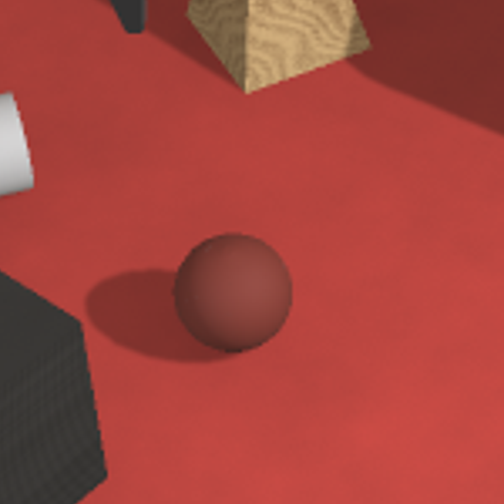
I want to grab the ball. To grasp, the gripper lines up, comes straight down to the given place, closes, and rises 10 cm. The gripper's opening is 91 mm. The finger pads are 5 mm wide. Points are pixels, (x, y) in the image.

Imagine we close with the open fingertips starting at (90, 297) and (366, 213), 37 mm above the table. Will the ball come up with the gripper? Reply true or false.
false
